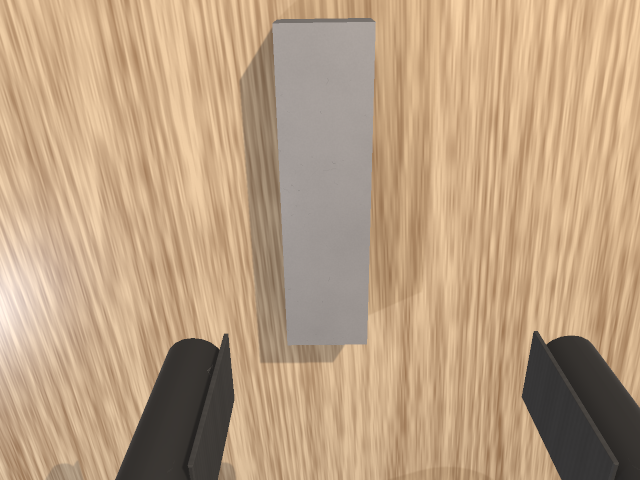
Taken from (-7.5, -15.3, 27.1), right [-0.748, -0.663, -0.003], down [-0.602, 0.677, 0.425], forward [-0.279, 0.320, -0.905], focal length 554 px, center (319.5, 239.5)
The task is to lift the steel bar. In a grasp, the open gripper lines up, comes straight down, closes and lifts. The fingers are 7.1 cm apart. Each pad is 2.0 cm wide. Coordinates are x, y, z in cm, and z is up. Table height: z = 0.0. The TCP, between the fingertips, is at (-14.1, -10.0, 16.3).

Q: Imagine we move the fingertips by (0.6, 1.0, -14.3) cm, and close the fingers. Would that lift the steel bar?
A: Yes
